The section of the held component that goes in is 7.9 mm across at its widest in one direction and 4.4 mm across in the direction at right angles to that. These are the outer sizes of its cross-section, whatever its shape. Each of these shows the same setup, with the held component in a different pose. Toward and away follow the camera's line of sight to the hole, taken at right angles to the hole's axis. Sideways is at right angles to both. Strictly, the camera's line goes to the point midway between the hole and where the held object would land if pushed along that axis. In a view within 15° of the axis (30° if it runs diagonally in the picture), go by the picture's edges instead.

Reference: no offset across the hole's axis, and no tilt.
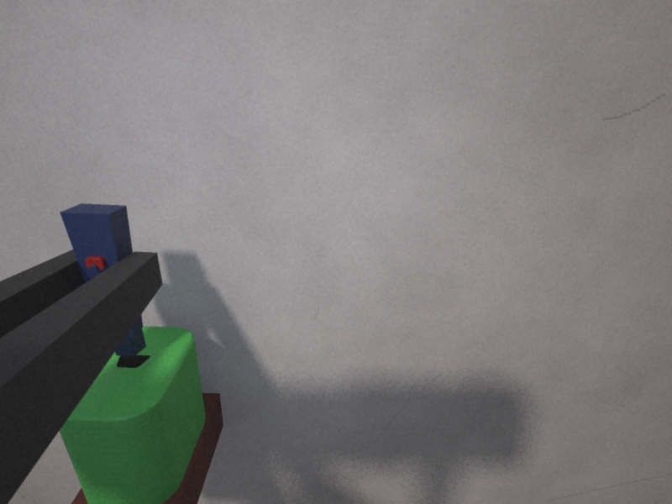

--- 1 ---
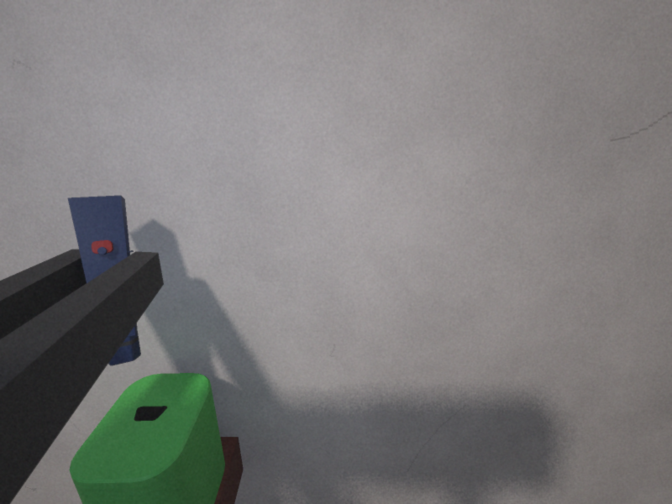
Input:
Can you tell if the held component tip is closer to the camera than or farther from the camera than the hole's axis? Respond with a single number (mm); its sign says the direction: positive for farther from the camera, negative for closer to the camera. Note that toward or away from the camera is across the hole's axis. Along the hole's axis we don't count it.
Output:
-0.6

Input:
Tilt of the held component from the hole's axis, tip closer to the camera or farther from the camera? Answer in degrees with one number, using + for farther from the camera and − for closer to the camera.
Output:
-17.2
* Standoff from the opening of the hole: 19.9 mm

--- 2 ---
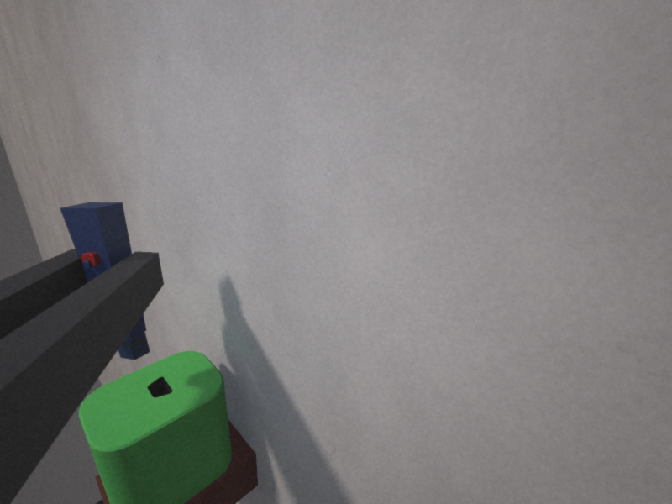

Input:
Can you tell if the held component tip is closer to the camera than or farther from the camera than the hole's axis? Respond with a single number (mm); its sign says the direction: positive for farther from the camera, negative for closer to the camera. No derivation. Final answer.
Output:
-0.9

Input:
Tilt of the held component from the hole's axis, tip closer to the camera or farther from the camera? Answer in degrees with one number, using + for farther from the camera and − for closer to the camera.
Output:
-7.3
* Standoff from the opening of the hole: 15.7 mm

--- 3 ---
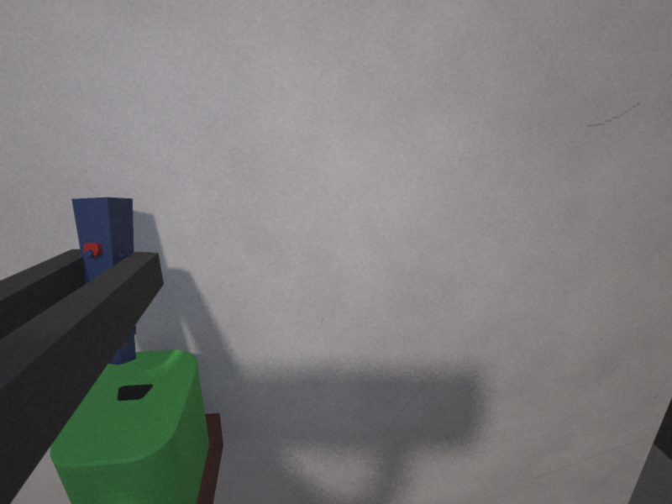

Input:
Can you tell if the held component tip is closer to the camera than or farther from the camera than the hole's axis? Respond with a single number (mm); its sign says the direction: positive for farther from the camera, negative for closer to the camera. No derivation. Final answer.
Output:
3.4

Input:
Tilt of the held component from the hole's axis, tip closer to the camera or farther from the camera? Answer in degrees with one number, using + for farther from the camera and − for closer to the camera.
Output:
-17.4
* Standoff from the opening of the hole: 9.1 mm

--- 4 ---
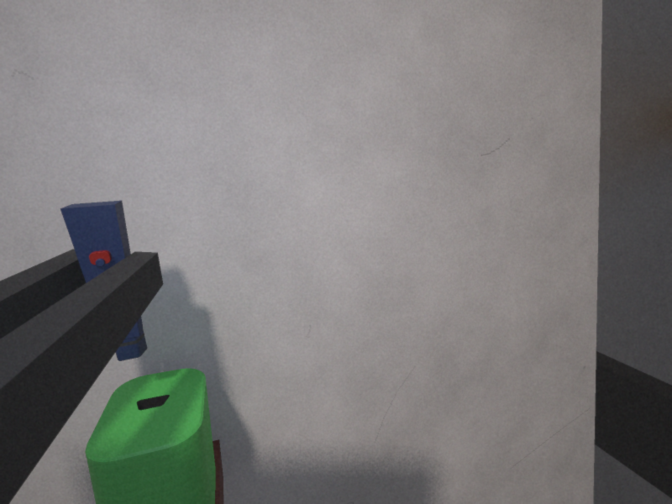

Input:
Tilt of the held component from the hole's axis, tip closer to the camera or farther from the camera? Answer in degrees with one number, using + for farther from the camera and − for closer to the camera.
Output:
3.7
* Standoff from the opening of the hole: 15.8 mm

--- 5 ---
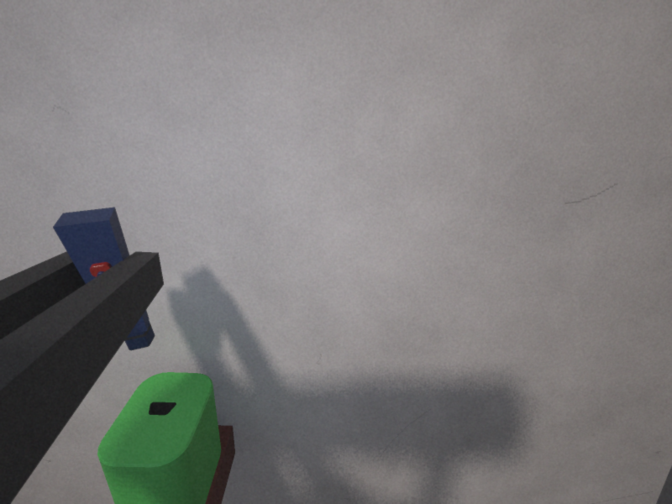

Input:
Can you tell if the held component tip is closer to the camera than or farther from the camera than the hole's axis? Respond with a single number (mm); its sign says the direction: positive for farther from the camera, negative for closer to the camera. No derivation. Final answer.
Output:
-1.4

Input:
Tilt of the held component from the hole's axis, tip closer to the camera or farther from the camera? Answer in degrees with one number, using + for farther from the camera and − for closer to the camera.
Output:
6.2
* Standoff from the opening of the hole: 29.2 mm

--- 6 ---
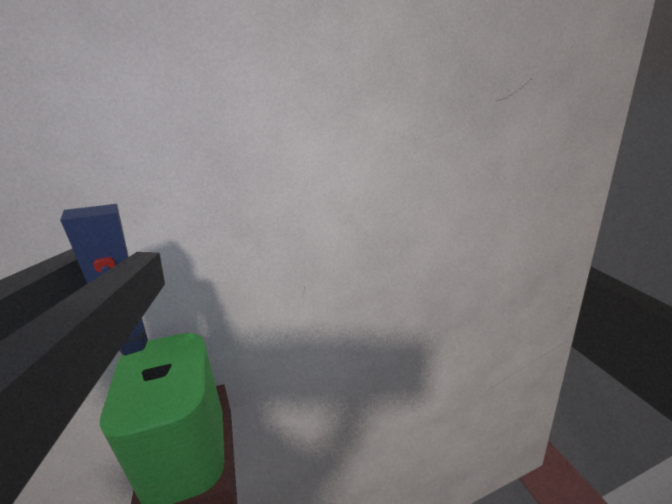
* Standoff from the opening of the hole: 11.6 mm
